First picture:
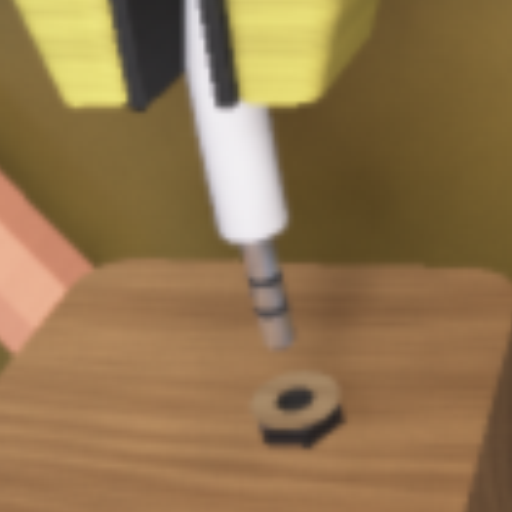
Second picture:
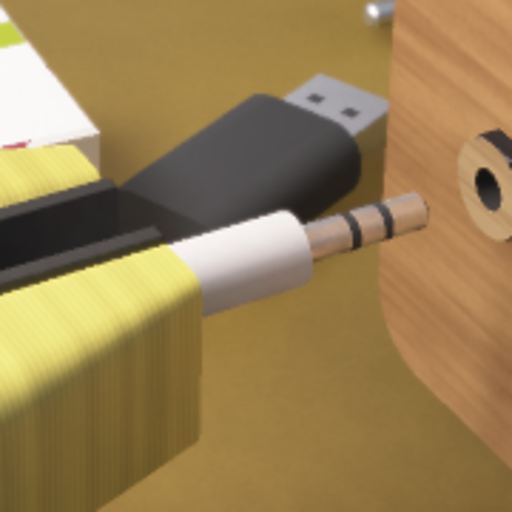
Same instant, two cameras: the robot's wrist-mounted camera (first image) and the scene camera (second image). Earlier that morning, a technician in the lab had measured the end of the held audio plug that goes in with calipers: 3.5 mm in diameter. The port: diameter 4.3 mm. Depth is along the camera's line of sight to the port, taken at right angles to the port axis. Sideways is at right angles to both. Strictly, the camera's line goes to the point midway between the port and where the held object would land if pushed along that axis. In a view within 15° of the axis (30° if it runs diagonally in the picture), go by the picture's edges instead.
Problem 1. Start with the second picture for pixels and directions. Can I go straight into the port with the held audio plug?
Yes. It's lined up and straight, so guide it straight in.
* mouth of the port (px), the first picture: [295, 400]
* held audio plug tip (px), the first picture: [280, 343]
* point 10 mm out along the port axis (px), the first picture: [275, 321]
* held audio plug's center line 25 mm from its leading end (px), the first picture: [232, 118]
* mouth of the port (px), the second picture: [488, 189]
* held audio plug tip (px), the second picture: [422, 209]
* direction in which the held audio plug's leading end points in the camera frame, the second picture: [0.90, -0.21, 0.39]
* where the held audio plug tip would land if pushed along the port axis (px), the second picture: [488, 188]
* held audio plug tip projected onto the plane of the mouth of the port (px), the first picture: [295, 400]
